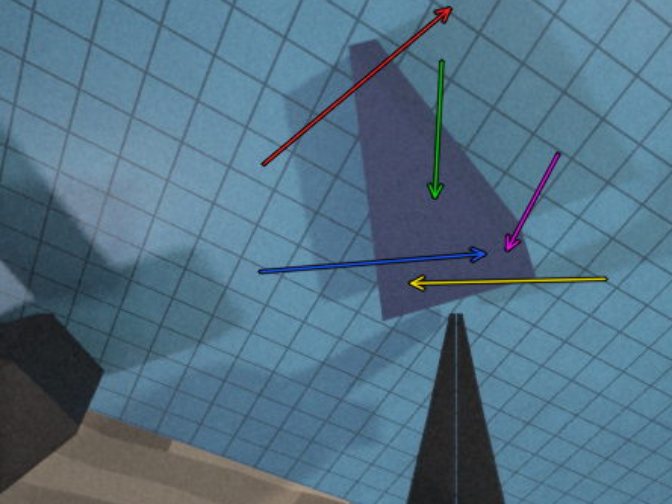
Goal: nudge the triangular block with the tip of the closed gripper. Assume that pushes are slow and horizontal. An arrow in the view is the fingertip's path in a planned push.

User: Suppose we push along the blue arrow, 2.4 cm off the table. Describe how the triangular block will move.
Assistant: It slides, and turns counterclockwise by about 50° (seen from above).
